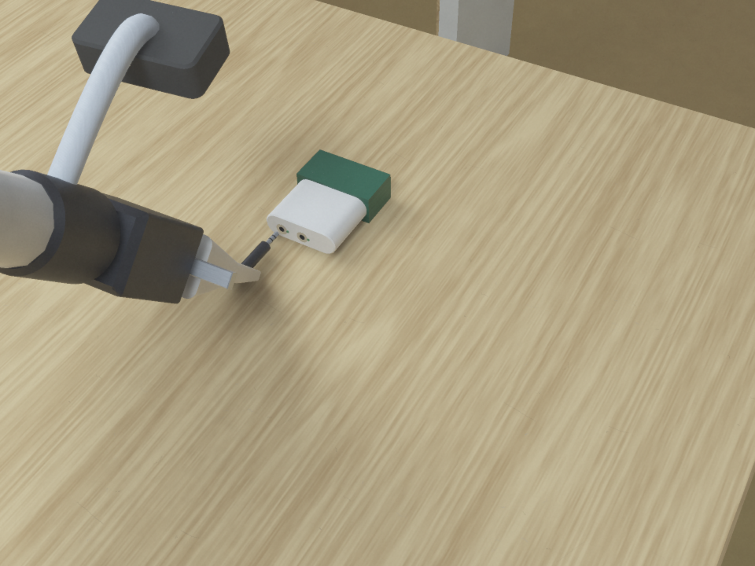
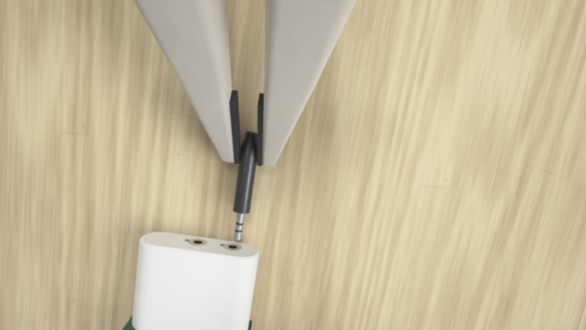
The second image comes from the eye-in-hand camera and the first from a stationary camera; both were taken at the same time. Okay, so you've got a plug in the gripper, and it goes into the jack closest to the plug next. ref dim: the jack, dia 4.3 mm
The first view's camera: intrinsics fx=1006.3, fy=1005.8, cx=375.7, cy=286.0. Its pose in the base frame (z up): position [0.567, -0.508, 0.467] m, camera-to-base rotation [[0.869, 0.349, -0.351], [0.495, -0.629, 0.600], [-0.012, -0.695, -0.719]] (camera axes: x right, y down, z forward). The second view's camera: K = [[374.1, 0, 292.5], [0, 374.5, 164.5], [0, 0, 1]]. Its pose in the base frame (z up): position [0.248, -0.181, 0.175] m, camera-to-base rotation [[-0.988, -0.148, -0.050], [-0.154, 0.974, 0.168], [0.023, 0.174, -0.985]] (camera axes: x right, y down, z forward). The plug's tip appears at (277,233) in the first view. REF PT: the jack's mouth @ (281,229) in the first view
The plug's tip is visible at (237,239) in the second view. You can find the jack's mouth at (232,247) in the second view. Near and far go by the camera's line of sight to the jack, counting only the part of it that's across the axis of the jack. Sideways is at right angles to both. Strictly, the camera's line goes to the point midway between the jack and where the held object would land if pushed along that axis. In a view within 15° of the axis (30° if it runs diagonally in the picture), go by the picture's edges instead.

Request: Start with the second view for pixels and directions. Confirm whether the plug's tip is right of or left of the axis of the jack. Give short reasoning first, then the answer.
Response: Leading end at (237,239), jack at (232,247)
Gap along the axis ≈ 3.3 mm
Pushed straight in, it lands at (236,246)
Its miss has a component of 3.5 px right
Scale that way ≈ 2.16 px/mm
Offset = 3.5 / 2.16 = 1.6 mm
Answer: Right

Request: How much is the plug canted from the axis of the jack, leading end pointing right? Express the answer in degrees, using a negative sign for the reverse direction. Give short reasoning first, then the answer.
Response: Leading end at (237,239)
50 mm back along its center line: (251,134)
If it were straight, that would be at (251,134)
The difference has a component of 0.0 px right
At about 2.26 px/mm, that's 0.0 / 2.26 = 0.0 mm
Its rear end leans asin(0.0 / 50) = 0° that way
Answer: 0

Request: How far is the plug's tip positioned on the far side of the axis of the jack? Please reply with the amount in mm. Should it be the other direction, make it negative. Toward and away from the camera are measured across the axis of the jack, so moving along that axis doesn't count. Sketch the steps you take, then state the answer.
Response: The second view: leading end at (237,239), jack at (232,247)
The first view: leading end at (277,233), jack at (281,229)
Let g be the gap along the axis, d the offset away from the second view's camera, and s the offset to the right in the second view
s ≈ 1.6 mm
In the second view it looks 3.6 mm out along the axis: 0.92 g + 0.39 d = 3.6
In the first view it looks -0.5 mm across the axis (right is positive): 0.62 d - 0.79 s = -0.5
Solving: g = 3.4 mm, d = 1.2 mm
Answer: 1.2

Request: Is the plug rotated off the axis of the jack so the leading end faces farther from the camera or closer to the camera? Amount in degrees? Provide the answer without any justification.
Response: 0 degrees

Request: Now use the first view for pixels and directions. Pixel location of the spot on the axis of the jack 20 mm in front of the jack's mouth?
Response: (265,247)

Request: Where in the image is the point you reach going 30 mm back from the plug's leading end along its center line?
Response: (251,260)

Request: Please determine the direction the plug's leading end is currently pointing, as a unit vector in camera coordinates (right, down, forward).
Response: [0.49, -0.63, 0.60]

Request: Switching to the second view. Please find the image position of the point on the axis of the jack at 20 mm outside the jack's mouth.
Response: (238,205)

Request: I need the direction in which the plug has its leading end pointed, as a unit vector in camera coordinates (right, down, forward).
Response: [-0.15, 0.97, 0.17]

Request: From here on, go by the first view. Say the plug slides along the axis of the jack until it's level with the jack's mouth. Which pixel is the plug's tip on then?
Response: (280,230)
